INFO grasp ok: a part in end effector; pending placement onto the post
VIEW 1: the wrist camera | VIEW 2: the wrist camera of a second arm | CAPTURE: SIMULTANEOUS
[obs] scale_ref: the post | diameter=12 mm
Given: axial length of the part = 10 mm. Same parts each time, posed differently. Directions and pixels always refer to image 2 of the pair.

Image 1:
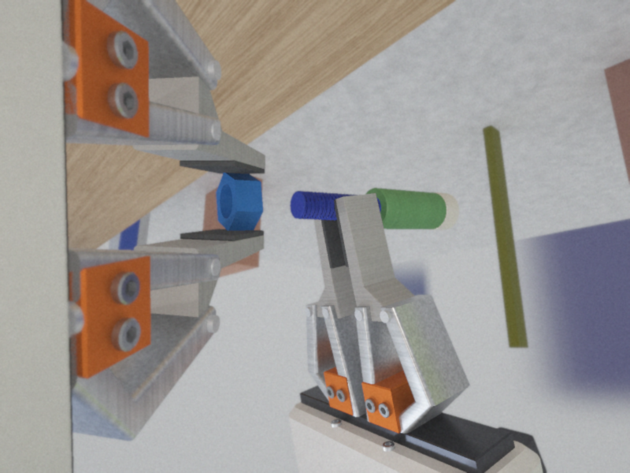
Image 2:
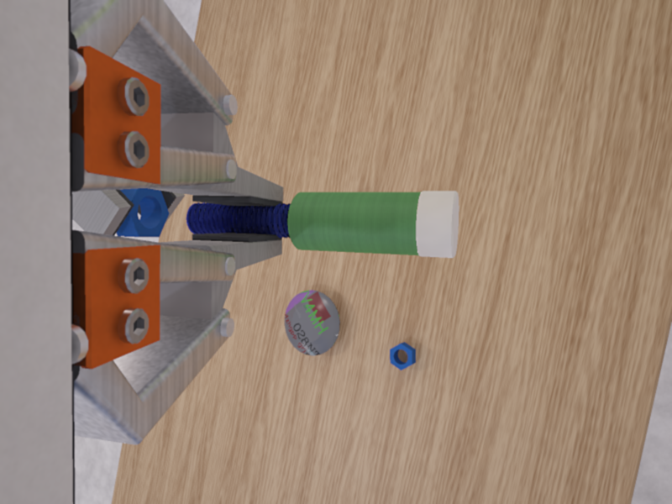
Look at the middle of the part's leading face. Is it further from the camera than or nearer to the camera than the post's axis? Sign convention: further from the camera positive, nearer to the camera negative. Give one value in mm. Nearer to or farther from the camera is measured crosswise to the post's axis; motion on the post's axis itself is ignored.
-0.1

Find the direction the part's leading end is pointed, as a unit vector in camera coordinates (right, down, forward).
[0.95, 0.04, -0.32]

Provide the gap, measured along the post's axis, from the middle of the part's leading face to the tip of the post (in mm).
21.0 mm

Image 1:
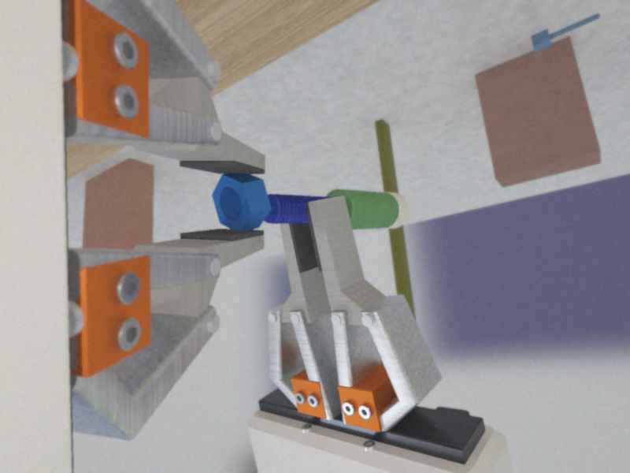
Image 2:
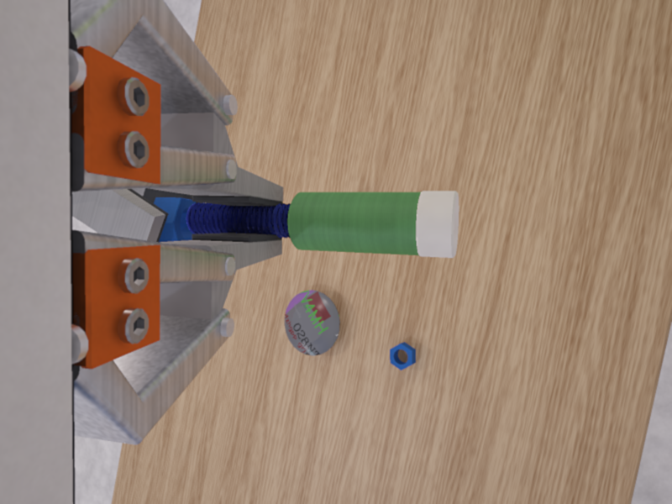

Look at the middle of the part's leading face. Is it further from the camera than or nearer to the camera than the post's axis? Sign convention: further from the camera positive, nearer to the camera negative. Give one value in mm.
3.8

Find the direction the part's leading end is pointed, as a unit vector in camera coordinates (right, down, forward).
[0.99, 0.03, -0.15]

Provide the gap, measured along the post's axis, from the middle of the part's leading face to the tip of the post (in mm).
6.4 mm

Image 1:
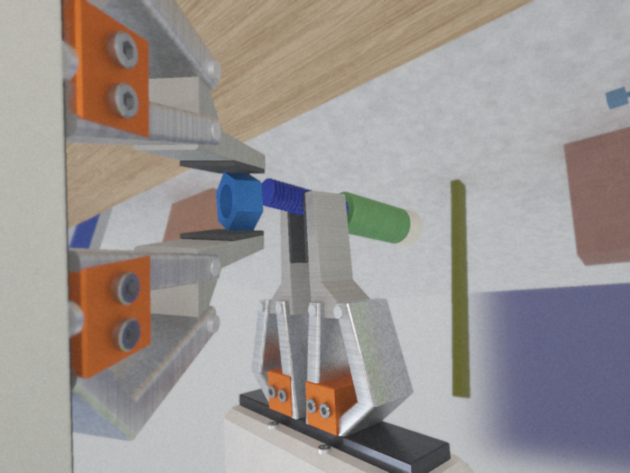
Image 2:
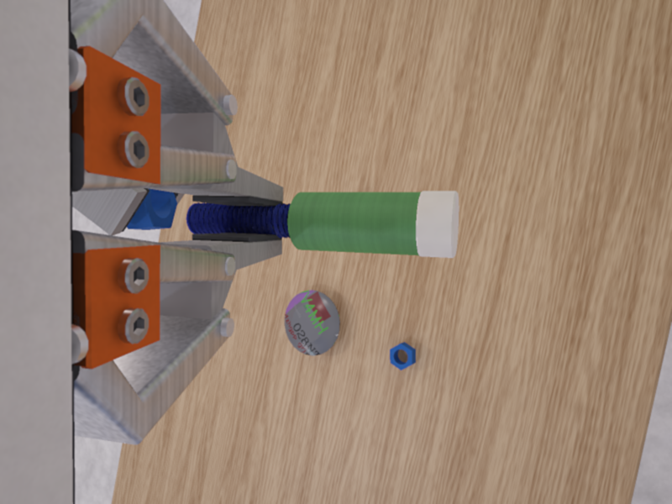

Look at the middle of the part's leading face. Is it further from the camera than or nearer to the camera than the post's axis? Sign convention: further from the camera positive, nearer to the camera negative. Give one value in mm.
-7.2

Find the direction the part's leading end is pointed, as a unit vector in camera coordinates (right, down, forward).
[0.98, -0.07, -0.18]

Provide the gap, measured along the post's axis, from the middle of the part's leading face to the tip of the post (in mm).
9.3 mm

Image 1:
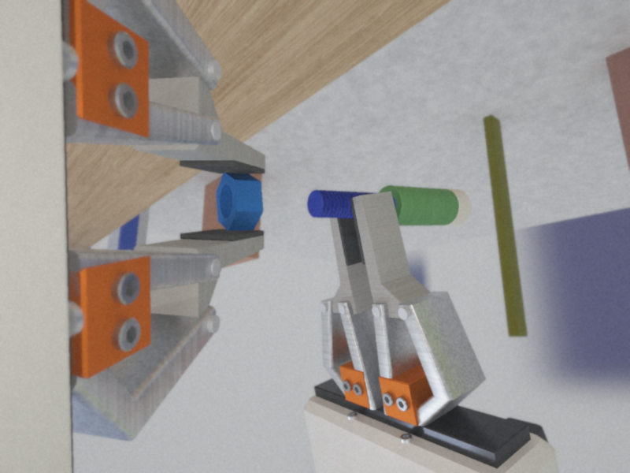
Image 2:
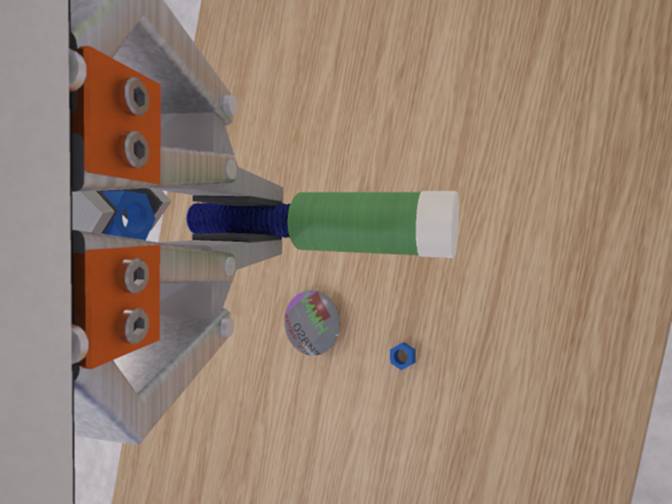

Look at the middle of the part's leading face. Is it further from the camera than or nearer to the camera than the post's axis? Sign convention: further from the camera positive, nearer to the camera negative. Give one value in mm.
0.0

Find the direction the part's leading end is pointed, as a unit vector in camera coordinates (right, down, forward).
[0.94, 0.04, -0.33]

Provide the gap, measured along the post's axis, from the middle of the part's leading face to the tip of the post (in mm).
28.3 mm

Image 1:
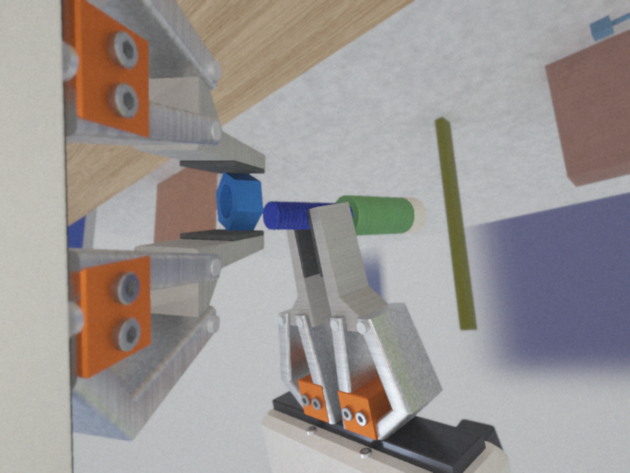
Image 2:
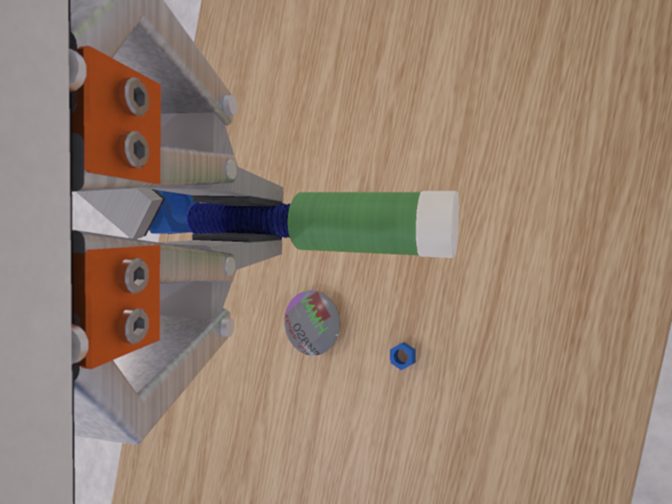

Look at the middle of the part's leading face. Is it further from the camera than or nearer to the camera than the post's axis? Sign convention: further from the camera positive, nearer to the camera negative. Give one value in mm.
4.6

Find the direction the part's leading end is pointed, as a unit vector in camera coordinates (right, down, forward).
[0.93, -0.06, -0.36]

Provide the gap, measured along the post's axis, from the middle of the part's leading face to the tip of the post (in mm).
10.5 mm
